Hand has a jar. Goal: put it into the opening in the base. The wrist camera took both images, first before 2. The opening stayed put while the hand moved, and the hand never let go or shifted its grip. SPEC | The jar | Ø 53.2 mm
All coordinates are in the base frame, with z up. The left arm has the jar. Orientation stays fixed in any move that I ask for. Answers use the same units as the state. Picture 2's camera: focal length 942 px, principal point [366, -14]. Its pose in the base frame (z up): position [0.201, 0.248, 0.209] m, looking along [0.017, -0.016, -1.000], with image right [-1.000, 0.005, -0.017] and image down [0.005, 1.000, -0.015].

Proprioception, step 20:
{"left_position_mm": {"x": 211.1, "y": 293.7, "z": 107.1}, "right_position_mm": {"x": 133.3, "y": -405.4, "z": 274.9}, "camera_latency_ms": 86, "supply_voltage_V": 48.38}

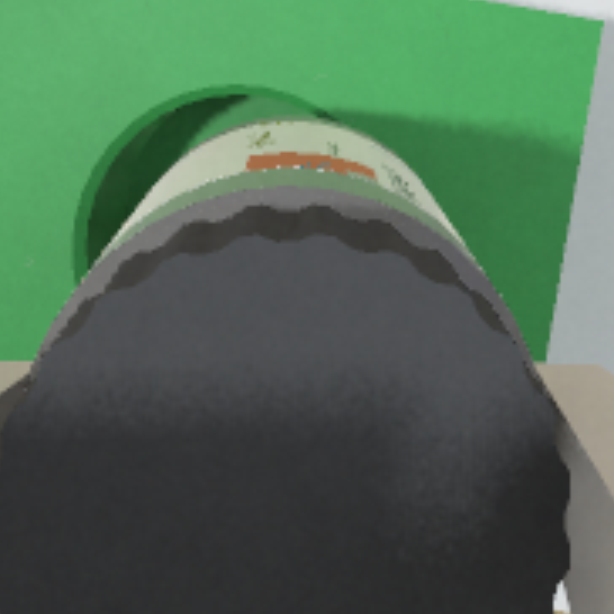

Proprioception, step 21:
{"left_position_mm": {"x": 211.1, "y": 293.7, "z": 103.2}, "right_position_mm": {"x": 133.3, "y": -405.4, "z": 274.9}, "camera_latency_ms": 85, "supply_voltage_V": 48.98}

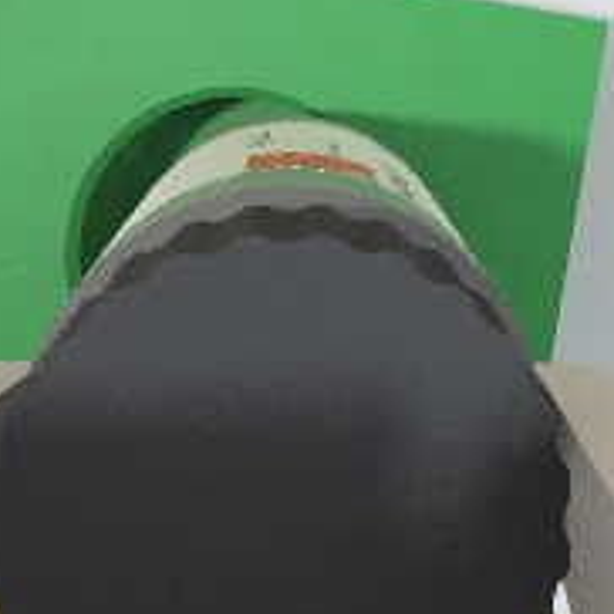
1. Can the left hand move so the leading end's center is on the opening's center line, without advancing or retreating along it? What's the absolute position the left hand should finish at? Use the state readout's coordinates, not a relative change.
{"x": 222.5, "y": 293.7, "z": 103.2}
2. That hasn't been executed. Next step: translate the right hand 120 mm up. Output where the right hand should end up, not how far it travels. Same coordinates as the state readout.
{"x": 133.3, "y": -405.4, "z": 394.9}
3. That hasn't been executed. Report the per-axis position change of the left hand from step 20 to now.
{"x": 0.0, "y": 0.0, "z": -3.9}
